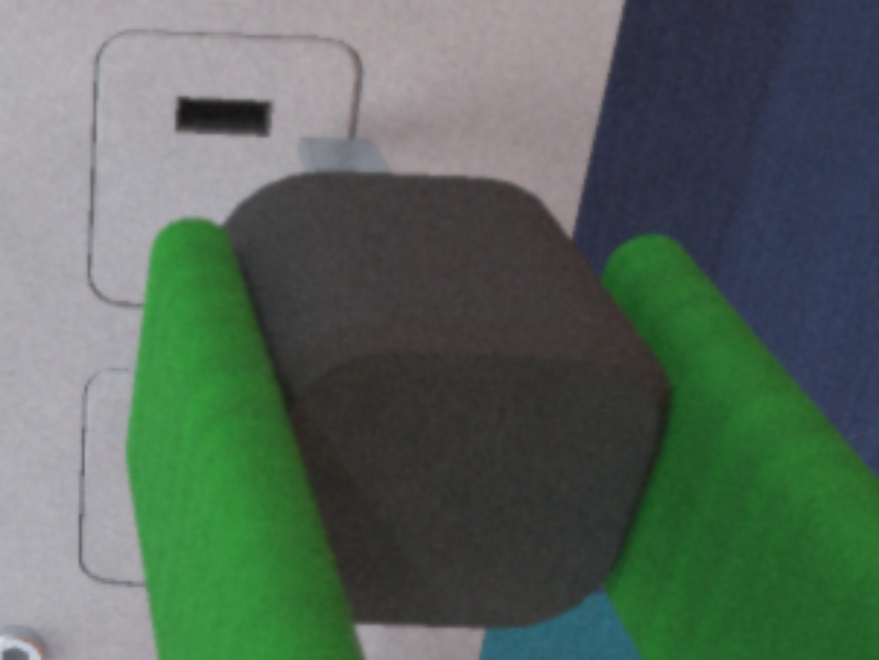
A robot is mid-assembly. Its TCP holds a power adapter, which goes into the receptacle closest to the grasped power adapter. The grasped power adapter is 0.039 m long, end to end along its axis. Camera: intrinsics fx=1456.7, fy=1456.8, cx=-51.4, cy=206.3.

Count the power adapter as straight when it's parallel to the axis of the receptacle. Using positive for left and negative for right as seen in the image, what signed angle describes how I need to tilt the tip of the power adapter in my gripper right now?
-8°
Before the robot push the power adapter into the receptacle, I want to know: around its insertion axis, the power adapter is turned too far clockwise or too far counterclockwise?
Too far clockwise
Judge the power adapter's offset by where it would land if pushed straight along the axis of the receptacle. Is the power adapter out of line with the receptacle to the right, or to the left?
right
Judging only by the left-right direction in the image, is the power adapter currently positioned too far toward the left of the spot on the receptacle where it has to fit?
No
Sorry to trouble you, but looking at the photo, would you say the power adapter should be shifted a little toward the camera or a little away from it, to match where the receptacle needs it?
toward
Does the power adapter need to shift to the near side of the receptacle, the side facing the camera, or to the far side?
near
